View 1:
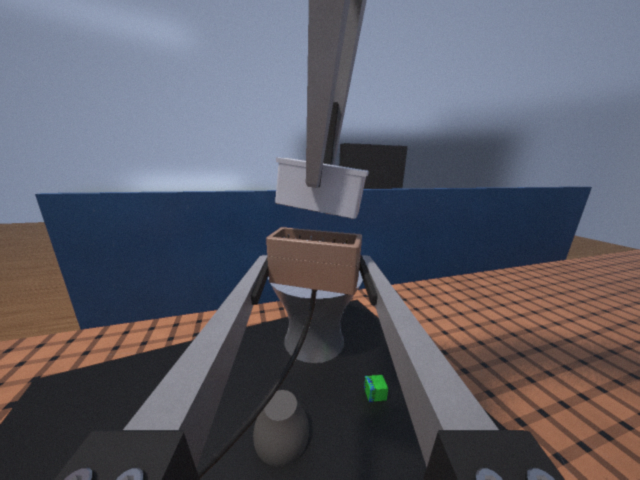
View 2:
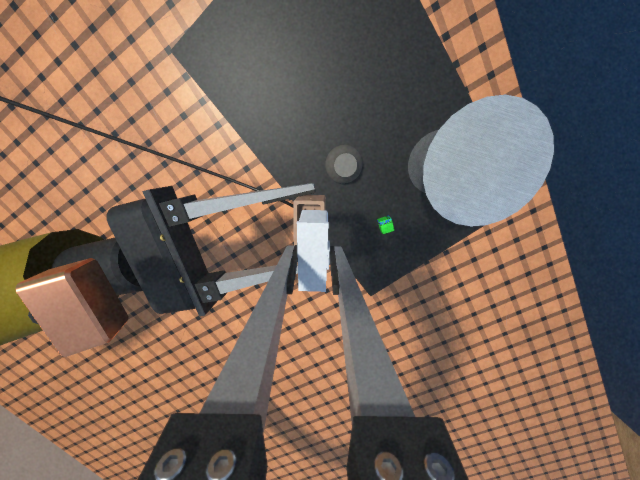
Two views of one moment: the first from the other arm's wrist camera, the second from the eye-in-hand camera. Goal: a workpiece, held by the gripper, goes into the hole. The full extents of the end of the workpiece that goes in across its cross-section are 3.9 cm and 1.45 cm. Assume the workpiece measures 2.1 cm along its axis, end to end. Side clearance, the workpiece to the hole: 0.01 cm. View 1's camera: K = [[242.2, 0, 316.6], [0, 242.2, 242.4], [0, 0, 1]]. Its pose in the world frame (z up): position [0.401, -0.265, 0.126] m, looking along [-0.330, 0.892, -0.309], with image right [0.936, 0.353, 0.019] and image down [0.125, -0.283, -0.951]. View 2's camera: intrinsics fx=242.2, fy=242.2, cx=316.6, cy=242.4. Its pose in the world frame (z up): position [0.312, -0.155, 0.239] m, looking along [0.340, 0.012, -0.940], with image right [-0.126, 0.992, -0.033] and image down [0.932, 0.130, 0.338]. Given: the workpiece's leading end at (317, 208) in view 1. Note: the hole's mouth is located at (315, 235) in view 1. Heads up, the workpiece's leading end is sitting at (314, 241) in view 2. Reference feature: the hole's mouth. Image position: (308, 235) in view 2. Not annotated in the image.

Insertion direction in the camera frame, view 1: [-0.01, 0.94, 0.34]
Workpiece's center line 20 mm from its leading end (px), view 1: (323, 165)
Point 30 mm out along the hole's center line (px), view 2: (302, 252)
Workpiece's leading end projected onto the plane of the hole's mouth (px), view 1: (317, 233)
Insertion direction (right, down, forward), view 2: [0.07, -0.34, 0.94]
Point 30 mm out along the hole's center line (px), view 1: (315, 171)

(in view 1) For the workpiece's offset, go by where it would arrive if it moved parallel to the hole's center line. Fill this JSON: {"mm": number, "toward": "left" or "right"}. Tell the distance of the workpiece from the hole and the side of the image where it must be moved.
{"mm": 0.9, "toward": "left"}

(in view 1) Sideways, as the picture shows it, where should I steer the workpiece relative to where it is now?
Further left
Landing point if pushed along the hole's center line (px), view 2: (315, 234)
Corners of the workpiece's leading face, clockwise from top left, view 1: (274, 203), (285, 199), (358, 213), (355, 219)

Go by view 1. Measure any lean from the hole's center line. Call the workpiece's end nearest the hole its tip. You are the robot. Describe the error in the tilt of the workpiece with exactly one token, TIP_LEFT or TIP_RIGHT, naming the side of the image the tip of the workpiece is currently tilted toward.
TIP_LEFT

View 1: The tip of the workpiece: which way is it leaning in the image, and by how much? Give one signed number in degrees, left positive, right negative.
7°
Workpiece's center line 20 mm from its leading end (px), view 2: (312, 259)

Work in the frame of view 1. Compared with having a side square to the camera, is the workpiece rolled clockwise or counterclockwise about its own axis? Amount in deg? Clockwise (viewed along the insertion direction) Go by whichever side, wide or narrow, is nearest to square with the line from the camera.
Clockwise, 13°
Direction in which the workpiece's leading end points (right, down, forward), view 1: [-0.14, 0.93, 0.34]
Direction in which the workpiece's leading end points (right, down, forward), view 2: [0.04, -0.46, 0.89]

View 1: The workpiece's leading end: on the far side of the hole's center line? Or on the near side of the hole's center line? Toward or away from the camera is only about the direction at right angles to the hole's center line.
Far side

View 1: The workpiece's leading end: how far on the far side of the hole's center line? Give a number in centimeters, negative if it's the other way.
+0.46

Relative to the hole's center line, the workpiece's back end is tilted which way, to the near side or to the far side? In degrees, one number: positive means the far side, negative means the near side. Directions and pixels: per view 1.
0
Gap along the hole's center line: 1.26 cm
